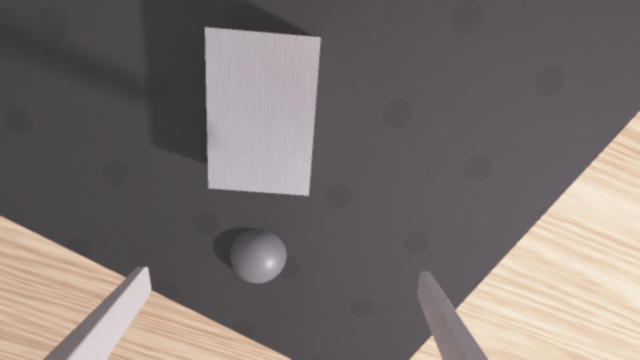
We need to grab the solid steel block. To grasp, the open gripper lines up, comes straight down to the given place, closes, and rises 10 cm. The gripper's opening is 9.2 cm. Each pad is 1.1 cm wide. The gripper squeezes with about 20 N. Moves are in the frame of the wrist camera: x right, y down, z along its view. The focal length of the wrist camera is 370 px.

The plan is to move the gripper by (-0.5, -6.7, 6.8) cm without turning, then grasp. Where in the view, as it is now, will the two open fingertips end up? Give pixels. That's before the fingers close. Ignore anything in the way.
(200, 116) and (375, 120)

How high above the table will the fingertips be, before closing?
1.1 cm

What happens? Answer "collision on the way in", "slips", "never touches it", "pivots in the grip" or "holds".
holds
